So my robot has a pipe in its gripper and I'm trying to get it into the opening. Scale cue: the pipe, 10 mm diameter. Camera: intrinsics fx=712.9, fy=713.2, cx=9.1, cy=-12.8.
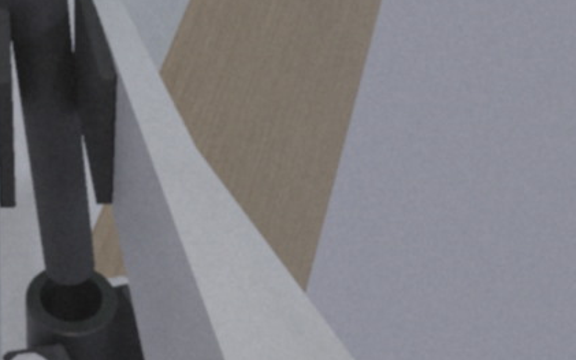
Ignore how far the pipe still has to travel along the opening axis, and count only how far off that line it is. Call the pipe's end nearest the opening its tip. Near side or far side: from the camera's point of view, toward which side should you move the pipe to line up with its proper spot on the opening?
Far side
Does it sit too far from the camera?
No.
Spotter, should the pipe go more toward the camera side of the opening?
No
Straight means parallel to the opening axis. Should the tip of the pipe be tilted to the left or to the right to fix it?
The tip should be tilted to the left.
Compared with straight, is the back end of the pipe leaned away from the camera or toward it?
Toward the camera
